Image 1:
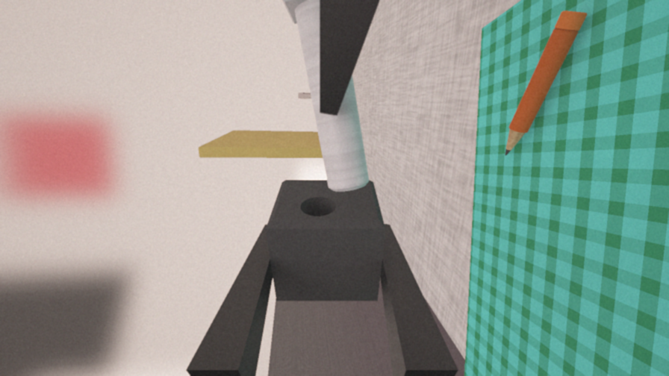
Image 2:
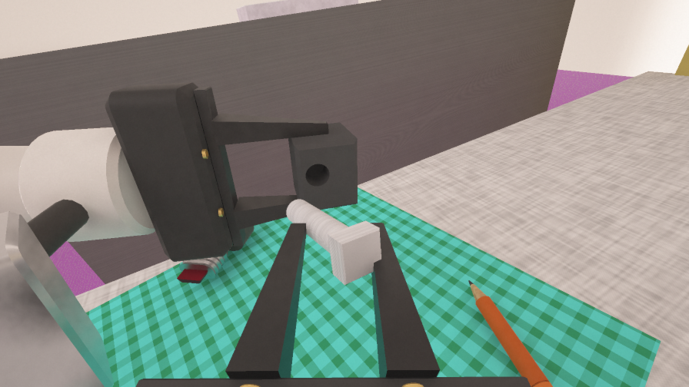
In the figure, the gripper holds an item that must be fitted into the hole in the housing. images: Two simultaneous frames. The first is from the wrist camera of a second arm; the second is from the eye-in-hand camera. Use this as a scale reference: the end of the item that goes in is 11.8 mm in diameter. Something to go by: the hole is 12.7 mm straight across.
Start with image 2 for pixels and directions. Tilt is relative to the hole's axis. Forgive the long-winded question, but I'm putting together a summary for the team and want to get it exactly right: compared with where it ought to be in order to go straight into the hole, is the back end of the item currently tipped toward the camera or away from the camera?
Toward

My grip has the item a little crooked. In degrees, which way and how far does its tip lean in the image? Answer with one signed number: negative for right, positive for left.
18°

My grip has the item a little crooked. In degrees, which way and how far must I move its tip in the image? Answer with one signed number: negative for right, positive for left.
-18°

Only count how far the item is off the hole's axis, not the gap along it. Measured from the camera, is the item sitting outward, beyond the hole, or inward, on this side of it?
Outward

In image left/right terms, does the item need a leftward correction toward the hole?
No

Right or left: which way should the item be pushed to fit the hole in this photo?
It should be pushed to the right.
